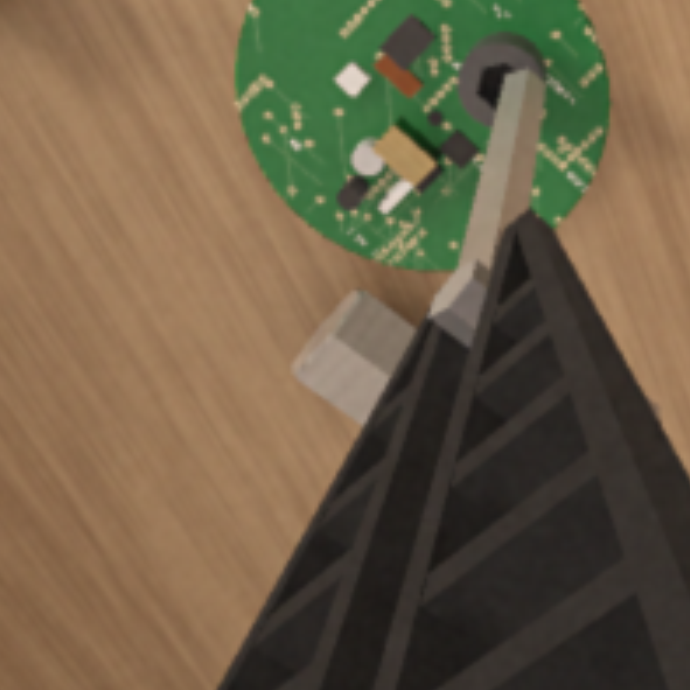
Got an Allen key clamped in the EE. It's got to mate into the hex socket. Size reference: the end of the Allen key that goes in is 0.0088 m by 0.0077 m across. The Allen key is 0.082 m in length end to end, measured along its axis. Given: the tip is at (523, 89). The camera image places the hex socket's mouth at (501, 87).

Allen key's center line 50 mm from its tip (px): (500, 207)
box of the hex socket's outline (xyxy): [477, 63, 525, 110]
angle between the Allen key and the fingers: 2°

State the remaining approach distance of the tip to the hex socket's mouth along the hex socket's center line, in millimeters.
Hard to tell from nearly end-on: probably 0 to 9 mm. A side view would settle it.
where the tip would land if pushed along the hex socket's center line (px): (524, 87)
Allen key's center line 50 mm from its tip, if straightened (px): (500, 173)

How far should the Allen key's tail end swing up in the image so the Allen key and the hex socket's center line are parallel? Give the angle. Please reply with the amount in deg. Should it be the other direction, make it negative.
6

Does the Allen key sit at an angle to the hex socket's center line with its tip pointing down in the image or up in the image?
up
